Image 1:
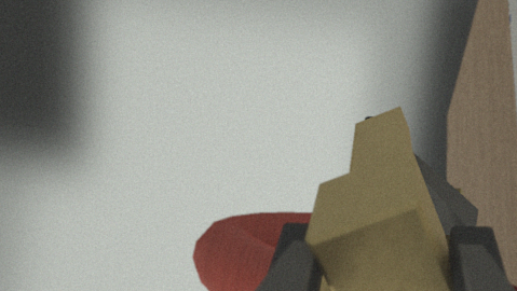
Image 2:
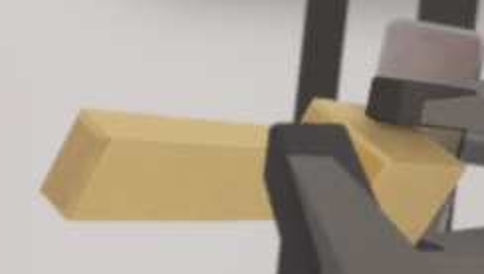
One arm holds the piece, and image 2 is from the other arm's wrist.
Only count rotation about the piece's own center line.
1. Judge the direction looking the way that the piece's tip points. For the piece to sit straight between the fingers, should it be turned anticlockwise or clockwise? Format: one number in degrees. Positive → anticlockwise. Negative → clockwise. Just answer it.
-22.4
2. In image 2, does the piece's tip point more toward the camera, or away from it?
Toward
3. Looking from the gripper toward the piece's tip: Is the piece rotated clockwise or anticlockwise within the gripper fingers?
Anticlockwise
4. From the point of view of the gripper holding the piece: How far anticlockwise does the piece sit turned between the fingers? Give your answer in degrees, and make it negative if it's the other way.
22.4
